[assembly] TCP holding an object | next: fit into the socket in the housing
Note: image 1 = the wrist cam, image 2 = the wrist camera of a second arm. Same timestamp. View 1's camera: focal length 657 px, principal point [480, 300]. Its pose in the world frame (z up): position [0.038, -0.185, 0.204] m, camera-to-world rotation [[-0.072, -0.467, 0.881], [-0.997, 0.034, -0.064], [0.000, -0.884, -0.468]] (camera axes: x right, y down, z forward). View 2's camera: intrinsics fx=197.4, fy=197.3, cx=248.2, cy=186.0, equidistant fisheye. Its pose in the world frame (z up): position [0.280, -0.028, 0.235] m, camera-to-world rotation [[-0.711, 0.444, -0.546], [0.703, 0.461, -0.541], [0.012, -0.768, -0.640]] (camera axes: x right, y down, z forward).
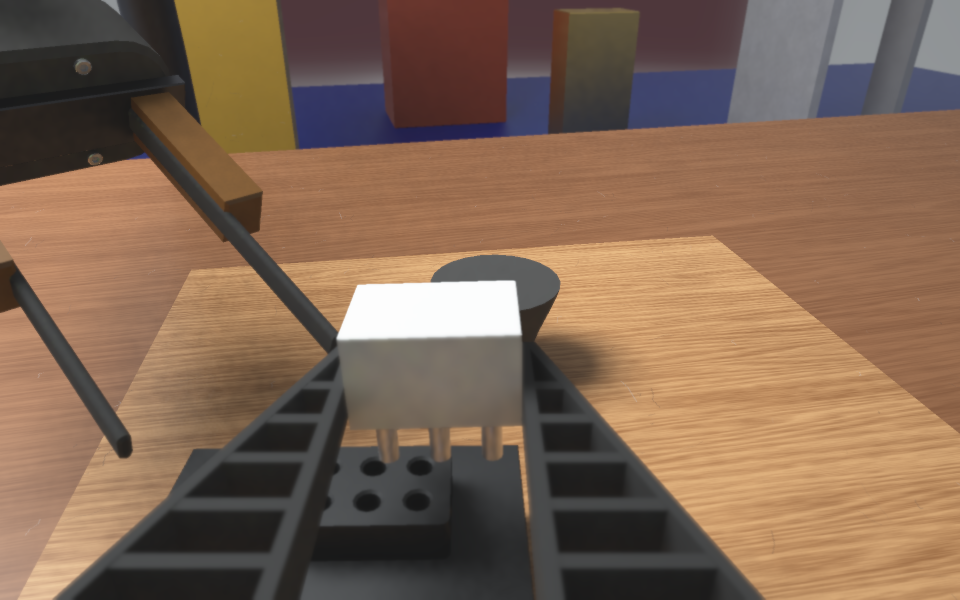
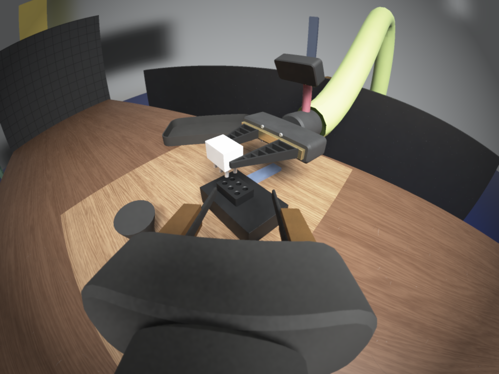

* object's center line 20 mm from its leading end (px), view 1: [437, 368]
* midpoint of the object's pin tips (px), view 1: [442, 438]
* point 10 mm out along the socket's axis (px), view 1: [368, 451]
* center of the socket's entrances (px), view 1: [371, 482]
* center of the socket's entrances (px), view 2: [234, 185]
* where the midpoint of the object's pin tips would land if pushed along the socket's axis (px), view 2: [225, 178]

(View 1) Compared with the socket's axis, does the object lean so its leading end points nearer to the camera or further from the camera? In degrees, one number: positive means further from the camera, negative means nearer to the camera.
-1

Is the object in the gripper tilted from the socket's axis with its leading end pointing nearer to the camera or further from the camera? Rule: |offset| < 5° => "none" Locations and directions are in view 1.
none
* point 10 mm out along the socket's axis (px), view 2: [234, 179]
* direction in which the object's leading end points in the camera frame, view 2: [-0.02, 0.75, 0.67]
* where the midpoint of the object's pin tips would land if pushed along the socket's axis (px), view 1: [443, 482]

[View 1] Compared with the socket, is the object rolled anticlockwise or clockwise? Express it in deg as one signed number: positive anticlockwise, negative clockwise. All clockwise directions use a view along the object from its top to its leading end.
-1

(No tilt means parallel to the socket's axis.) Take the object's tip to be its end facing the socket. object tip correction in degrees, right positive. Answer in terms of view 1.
-2

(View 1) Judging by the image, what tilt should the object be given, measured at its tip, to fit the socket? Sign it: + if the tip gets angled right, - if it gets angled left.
-2°
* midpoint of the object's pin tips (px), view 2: [225, 169]
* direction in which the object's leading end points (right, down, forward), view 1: [0.03, 0.89, 0.45]
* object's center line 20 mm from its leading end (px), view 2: [224, 155]
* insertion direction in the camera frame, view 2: [-0.01, 0.77, 0.64]

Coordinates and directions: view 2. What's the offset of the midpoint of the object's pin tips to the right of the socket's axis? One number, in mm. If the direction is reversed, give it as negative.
-10.4

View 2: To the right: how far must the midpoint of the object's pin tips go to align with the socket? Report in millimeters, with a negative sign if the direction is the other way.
10.4
